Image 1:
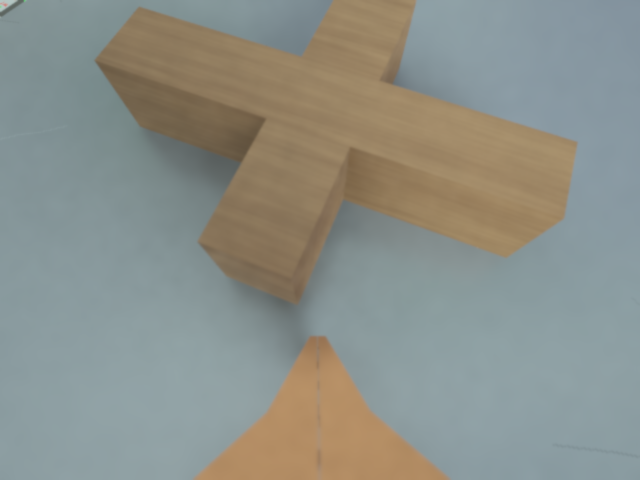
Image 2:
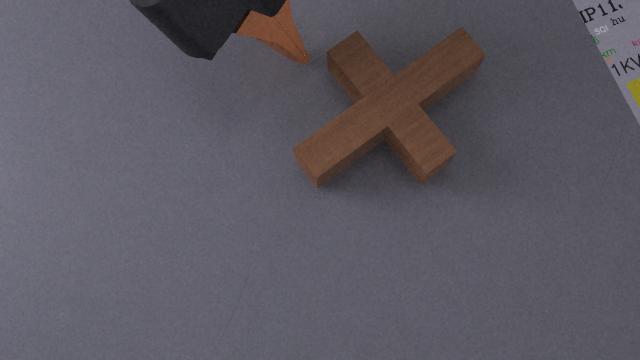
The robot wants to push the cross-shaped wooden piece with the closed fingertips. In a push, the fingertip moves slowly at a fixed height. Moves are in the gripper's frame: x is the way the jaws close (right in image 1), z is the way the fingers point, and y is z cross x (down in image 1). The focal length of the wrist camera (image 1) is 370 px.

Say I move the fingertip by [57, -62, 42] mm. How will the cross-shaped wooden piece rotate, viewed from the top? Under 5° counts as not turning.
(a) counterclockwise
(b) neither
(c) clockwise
a
